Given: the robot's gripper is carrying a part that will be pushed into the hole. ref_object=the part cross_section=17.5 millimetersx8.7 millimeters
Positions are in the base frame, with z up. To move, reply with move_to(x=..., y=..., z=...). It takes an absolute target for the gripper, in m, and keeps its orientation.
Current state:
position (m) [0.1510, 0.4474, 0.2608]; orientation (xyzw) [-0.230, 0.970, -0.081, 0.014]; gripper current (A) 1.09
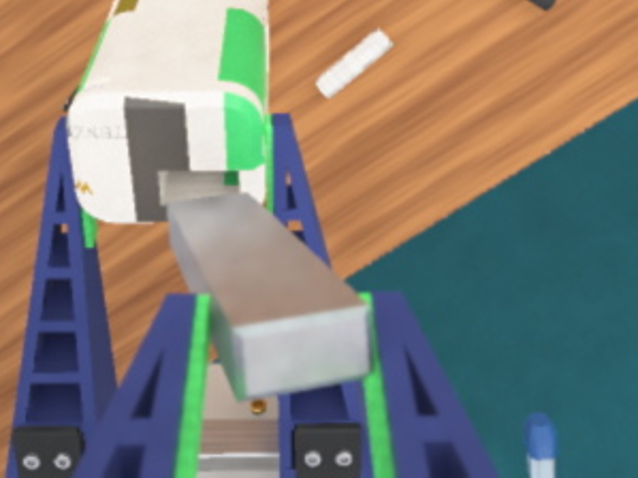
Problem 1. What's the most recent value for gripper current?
1.09 A
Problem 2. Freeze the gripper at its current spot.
move_to(x=0.1510, y=0.4474, z=0.2608)
